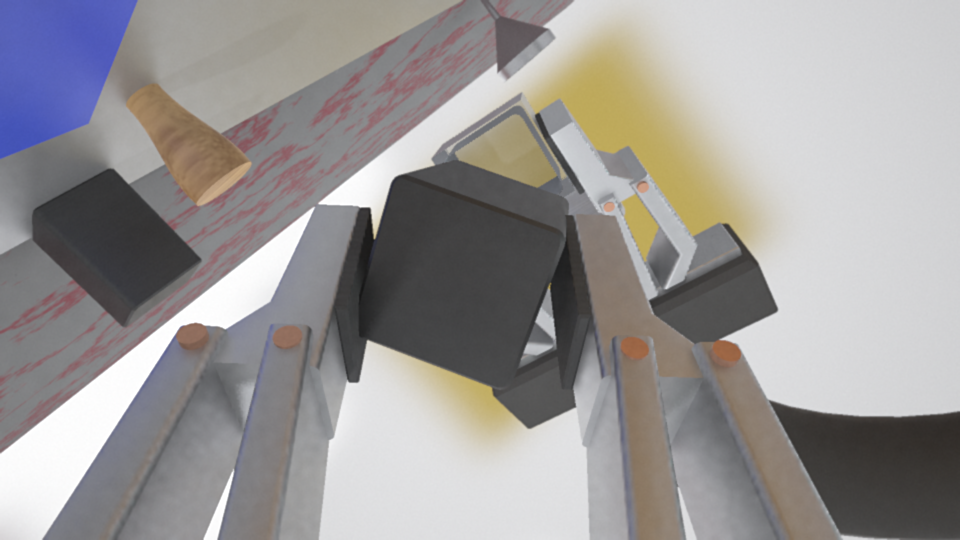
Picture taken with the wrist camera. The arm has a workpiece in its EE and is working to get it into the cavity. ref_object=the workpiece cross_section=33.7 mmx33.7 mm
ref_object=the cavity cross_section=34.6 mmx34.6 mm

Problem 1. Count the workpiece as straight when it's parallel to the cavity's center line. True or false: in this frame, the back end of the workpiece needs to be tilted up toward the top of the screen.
False
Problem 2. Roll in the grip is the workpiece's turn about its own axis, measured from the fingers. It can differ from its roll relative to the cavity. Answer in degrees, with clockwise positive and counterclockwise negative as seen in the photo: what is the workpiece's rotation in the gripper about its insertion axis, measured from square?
+16°
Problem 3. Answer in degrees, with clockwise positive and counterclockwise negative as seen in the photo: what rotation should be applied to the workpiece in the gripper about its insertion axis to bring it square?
-16°
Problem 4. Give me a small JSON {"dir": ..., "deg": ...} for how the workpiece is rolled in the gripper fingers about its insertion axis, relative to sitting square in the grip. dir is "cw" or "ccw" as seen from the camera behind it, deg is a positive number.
{"dir": "cw", "deg": 16}
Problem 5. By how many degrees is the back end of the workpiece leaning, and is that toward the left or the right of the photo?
4°, toward the left.
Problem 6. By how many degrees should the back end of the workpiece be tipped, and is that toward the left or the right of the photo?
4°, toward the right.
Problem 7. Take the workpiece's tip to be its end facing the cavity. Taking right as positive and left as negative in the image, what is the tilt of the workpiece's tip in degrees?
4°
